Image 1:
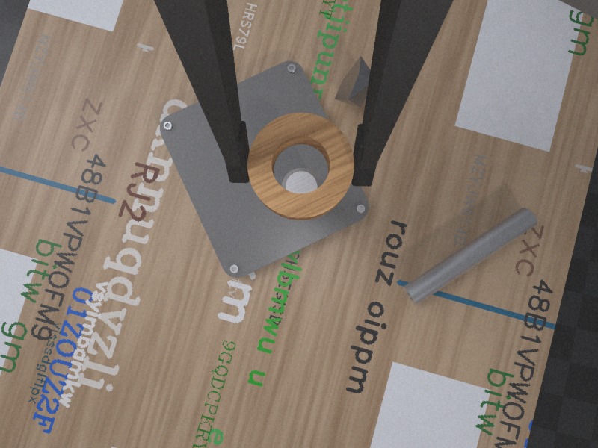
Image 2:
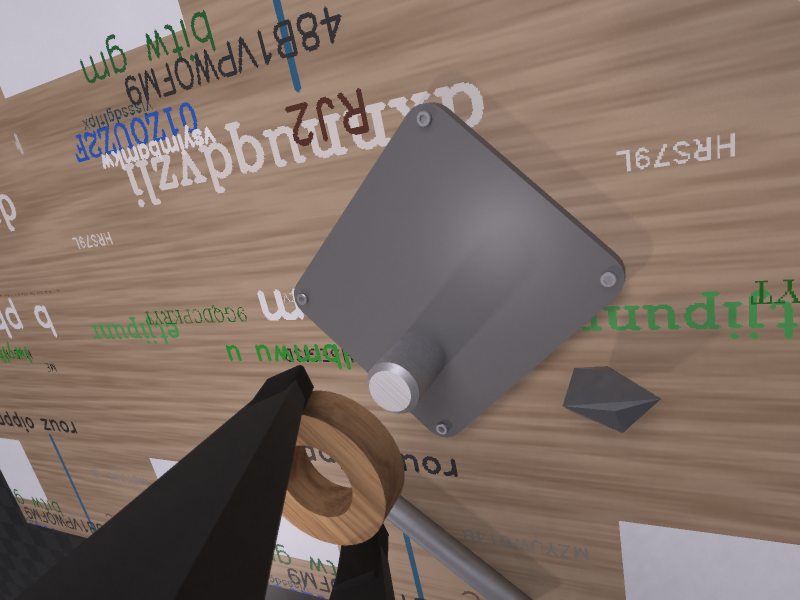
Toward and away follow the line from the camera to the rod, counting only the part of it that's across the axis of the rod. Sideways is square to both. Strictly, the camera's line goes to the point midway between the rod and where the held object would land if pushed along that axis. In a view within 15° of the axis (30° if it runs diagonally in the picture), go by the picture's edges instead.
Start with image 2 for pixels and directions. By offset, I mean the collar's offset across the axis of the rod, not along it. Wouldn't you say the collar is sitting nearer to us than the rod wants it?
Yes

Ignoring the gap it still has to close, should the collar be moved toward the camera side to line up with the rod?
No
